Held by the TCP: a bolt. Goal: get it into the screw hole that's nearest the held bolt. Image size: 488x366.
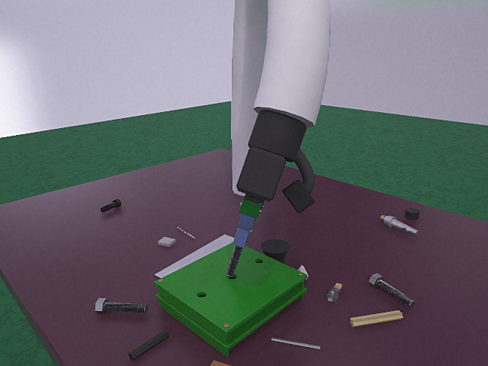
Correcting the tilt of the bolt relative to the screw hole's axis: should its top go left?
Yes
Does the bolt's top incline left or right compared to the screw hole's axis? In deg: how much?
Right, 21 degrees
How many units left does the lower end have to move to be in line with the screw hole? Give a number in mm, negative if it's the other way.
-3.7
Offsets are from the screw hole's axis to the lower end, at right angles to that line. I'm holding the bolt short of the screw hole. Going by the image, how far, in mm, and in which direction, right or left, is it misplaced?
3.7 mm, left
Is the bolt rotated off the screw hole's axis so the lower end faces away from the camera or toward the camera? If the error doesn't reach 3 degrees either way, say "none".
Toward
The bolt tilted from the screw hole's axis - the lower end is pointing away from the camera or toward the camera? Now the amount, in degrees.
Toward, 16 degrees
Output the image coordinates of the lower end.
(229, 275)
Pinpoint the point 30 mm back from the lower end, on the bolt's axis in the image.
(237, 251)
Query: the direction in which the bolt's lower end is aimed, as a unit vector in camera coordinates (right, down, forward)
[-0.33, 0.94, 0.07]
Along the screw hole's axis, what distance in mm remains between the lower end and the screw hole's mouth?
2.1 mm
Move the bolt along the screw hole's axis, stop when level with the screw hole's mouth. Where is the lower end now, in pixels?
(229, 276)
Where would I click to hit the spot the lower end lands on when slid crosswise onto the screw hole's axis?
(232, 274)
